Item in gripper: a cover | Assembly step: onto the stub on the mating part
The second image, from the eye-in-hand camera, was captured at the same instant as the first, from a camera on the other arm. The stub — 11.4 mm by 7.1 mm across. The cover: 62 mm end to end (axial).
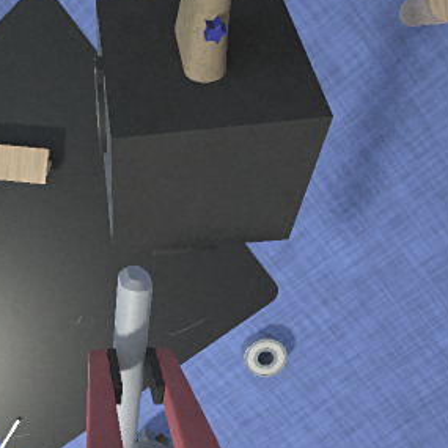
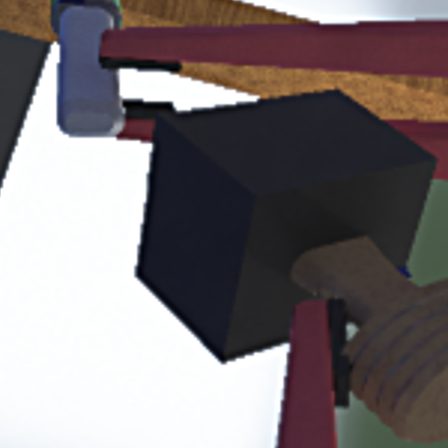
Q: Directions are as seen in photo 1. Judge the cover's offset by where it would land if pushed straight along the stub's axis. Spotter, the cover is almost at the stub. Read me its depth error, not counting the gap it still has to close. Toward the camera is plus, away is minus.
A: +13.8 mm
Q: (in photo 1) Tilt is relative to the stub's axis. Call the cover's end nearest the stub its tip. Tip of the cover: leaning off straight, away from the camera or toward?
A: Away
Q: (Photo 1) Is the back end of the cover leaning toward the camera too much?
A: Yes
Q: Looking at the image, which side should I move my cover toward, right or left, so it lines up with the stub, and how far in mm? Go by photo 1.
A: Left, 7.3 mm
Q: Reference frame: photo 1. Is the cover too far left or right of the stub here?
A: right
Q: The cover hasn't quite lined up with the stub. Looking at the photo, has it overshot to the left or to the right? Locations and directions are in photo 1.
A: It has overshot to the right.
